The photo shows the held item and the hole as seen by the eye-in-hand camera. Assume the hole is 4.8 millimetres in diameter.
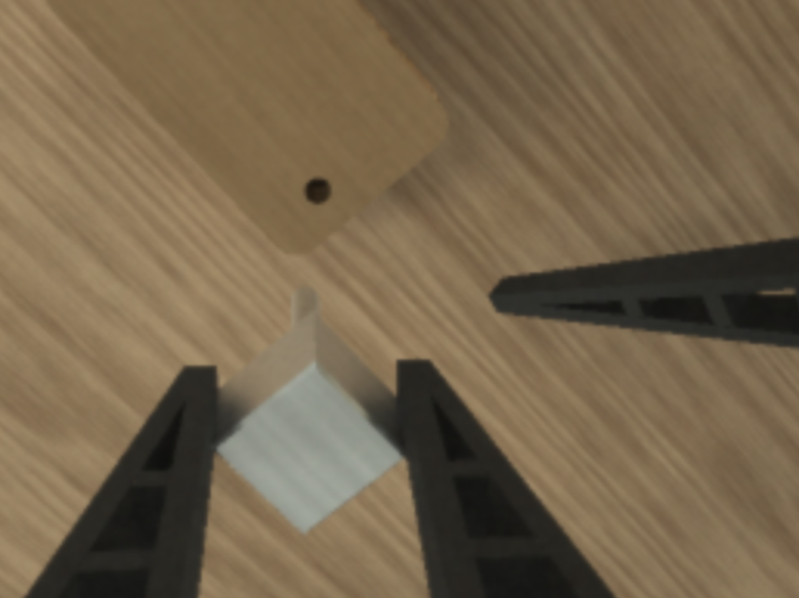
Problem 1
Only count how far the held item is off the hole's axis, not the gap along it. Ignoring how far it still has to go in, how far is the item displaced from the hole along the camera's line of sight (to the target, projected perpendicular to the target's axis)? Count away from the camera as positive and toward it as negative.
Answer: +5.9 mm

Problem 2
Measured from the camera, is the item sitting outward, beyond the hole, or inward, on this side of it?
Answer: Outward

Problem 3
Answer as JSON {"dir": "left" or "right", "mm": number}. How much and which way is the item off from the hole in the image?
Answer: {"dir": "left", "mm": 3.0}
